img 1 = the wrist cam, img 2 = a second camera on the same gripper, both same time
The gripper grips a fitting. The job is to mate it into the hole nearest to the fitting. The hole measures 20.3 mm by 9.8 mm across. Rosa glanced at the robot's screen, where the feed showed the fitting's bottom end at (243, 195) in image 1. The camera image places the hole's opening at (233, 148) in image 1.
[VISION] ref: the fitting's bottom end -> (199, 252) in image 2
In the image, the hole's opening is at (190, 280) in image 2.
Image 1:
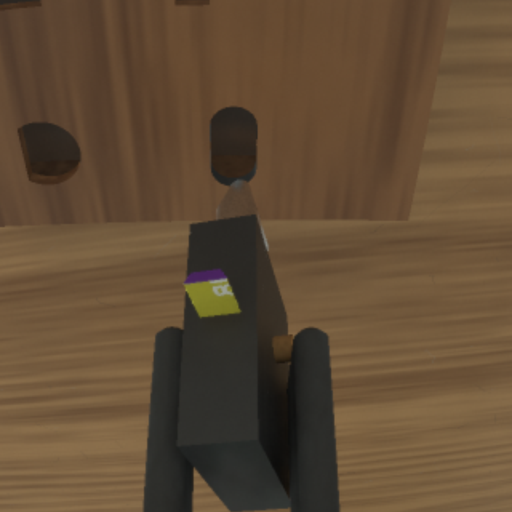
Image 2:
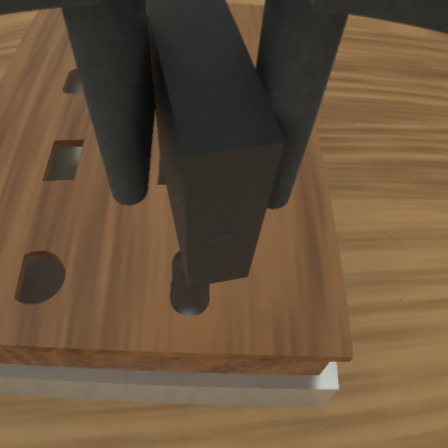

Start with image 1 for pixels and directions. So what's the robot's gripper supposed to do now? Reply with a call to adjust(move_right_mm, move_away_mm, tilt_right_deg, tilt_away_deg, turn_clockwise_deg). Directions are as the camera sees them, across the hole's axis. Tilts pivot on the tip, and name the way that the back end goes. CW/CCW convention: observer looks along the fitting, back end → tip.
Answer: adjust(-1.8, -1.5, 1, -9, 13)

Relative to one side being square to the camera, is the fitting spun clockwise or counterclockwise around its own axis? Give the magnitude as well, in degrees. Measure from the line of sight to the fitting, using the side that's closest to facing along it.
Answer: counterclockwise, 13°

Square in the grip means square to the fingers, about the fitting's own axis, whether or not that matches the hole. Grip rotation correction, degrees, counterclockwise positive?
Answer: -13°
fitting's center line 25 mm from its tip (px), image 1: (242, 301)
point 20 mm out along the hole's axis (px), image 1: (234, 206)
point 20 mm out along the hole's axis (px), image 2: (192, 233)
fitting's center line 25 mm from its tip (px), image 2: (201, 193)
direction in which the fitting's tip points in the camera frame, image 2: [0.00, 0.29, 0.96]
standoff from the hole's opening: 14.8 mm
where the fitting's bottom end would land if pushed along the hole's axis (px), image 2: (197, 285)
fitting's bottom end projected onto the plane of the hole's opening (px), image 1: (242, 153)

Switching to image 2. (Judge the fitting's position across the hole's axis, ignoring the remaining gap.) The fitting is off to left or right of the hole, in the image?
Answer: Right

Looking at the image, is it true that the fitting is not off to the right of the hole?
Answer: No
